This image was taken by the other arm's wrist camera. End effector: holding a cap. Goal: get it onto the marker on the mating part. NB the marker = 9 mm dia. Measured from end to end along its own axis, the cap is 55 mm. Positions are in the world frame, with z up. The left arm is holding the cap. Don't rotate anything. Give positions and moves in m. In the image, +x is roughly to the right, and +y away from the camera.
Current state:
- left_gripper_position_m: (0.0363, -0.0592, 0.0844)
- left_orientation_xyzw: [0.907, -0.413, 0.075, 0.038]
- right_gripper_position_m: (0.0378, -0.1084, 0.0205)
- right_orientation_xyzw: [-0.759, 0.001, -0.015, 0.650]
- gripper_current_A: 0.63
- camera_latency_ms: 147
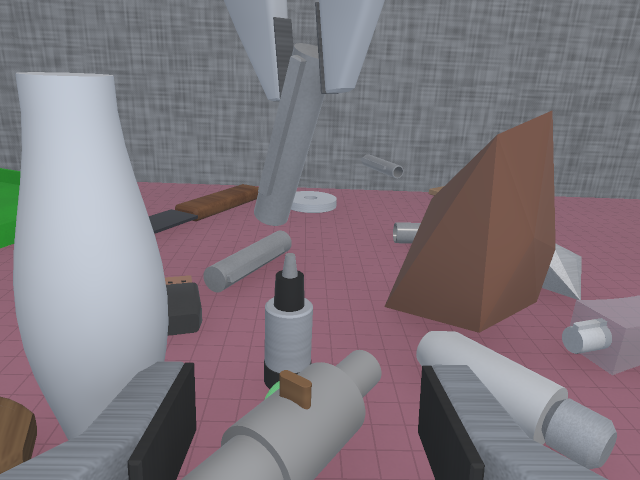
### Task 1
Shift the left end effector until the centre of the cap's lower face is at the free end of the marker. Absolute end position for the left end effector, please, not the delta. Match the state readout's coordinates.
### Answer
(0.0436, -0.0882, 0.0823)
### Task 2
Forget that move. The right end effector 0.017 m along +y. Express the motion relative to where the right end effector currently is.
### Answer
(0.0000, 0.0170, 0.0000)
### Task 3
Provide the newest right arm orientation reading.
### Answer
[-0.759, 0.001, -0.015, 0.650]
